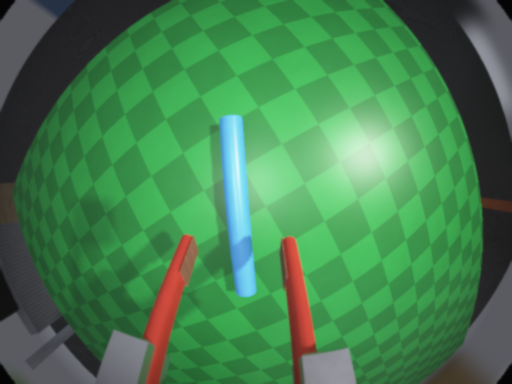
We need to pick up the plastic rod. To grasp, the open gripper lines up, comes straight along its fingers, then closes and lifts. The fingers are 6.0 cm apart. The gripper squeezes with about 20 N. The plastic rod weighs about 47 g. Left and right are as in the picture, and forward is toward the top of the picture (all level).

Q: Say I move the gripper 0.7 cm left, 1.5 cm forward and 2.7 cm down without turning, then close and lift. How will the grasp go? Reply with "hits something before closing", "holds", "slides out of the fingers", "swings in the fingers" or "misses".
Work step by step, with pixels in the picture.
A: Open fingertips: (197, 216) and (268, 217)
Their height above the table: 2.1 cm
Way in: clear.
The fingers overlap it by 0.3 cm from their tips.
They meet a corner or a slope.
That's too steep for friction to hold.
Answer: slides out of the fingers
